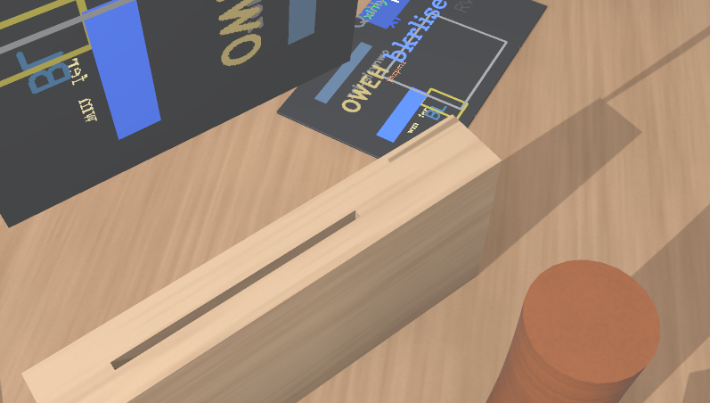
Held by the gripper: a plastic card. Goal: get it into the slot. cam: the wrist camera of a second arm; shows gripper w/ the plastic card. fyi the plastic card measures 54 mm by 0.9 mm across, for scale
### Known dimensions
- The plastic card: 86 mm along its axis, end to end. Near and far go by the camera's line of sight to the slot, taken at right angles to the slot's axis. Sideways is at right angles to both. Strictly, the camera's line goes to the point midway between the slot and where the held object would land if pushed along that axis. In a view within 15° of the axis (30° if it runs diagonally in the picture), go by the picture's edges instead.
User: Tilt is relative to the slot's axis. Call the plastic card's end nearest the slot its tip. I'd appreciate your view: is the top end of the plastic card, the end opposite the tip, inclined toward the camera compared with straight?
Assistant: Yes
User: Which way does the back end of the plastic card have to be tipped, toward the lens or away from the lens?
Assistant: Away from the lens
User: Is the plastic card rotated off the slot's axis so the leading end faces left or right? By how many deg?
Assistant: Left, 5°
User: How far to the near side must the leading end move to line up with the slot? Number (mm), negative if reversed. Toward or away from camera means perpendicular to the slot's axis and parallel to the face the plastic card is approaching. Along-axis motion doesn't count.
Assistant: -1
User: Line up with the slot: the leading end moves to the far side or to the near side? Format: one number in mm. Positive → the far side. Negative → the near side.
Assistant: 1
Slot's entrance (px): (242, 285)
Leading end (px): (194, 135)
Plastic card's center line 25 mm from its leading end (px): (175, 6)
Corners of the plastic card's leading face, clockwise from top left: (16, 218), (339, 61), (342, 65), (19, 223)
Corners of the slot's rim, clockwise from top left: (112, 360), (353, 211), (358, 217), (117, 368)
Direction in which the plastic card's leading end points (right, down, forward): [-0.12, 0.50, 0.86]
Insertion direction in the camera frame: [0.00, 0.56, 0.83]
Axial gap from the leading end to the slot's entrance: 46 mm
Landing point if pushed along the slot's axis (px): (243, 290)
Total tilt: 8°
